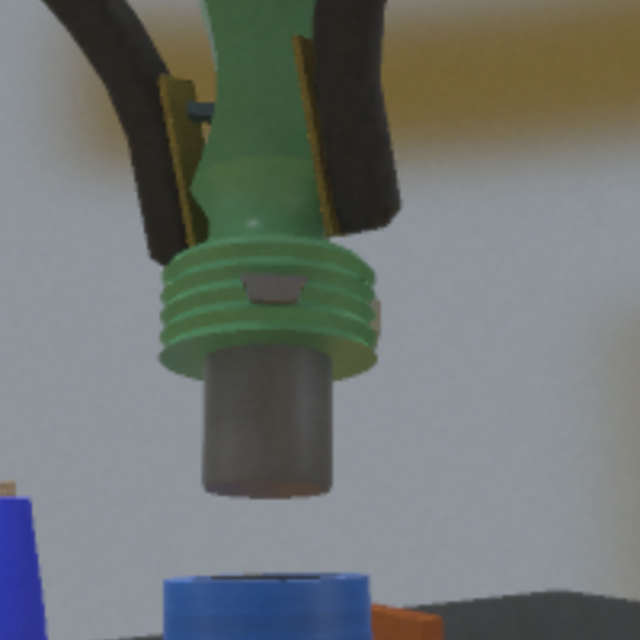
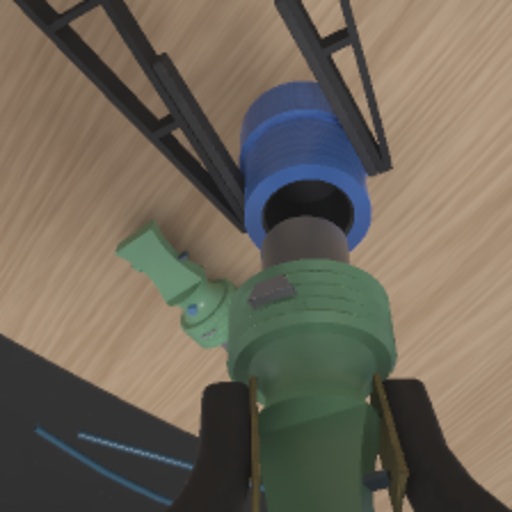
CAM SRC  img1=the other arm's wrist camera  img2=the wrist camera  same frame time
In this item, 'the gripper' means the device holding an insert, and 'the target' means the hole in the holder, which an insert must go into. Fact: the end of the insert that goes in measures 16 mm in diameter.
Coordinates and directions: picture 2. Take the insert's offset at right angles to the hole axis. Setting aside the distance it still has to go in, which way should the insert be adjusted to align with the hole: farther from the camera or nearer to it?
Farther
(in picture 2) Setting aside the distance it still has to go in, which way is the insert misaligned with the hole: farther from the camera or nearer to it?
Nearer
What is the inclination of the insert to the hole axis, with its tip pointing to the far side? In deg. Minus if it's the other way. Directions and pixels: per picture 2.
-5.8
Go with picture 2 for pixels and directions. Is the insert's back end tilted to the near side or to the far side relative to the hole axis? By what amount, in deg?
far side, 5.8°
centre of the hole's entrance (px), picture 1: [265, 577]
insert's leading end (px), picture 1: [267, 490]
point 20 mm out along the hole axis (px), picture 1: [261, 414]
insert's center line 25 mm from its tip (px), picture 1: [268, 295]
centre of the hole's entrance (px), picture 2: [308, 217]
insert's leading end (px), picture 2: [304, 246]
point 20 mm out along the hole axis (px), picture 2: [313, 287]
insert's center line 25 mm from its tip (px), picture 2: [311, 355]
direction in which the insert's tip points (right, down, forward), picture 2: [0.01, -0.62, 0.79]
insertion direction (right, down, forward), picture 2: [0.03, -0.54, 0.84]
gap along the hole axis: 10.4 mm
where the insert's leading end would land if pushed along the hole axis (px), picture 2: [302, 212]
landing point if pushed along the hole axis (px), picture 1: [269, 577]
